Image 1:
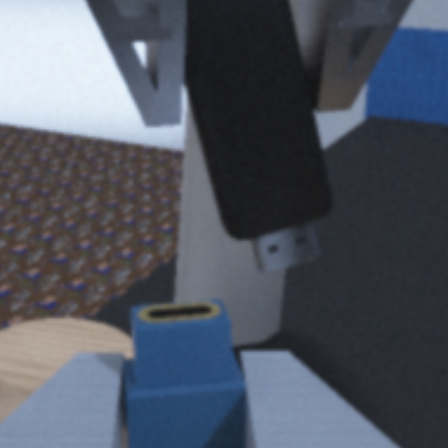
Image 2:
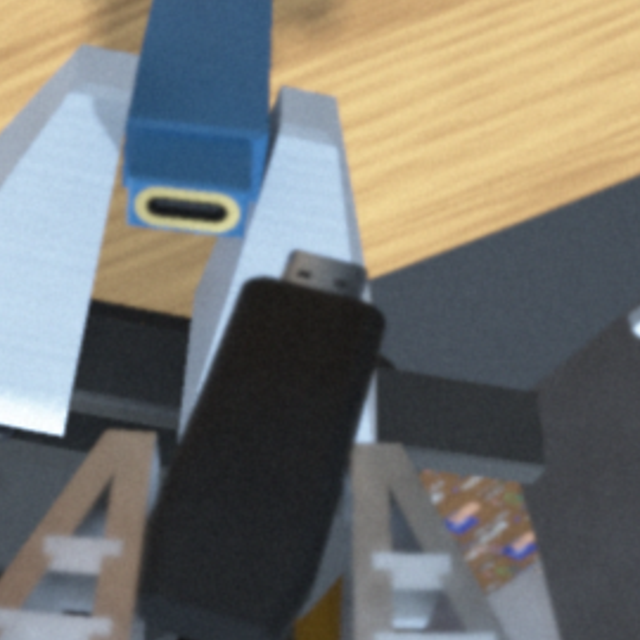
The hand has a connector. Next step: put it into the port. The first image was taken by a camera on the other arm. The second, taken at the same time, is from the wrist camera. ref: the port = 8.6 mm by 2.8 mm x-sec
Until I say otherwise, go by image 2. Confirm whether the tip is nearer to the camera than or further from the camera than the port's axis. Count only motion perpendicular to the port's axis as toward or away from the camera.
further
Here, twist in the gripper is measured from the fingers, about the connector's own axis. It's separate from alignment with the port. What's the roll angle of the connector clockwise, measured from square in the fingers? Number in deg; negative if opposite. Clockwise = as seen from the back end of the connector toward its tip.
3
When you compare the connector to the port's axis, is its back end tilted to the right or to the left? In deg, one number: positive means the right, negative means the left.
-14
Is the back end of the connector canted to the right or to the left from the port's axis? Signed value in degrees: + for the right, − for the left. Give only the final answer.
-14
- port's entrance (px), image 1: (179, 312)
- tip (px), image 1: (289, 262)
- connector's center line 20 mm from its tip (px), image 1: (254, 123)
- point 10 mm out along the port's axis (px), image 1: (176, 238)
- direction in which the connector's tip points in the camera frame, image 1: [0.26, 0.92, 0.28]
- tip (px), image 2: (328, 263)
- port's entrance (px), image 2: (187, 209)
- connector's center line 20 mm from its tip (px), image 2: (276, 423)
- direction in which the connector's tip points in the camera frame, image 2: [0.31, -0.65, 0.69]
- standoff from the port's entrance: 5.7 mm
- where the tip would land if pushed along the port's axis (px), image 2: (327, 227)
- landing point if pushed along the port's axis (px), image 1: (289, 303)
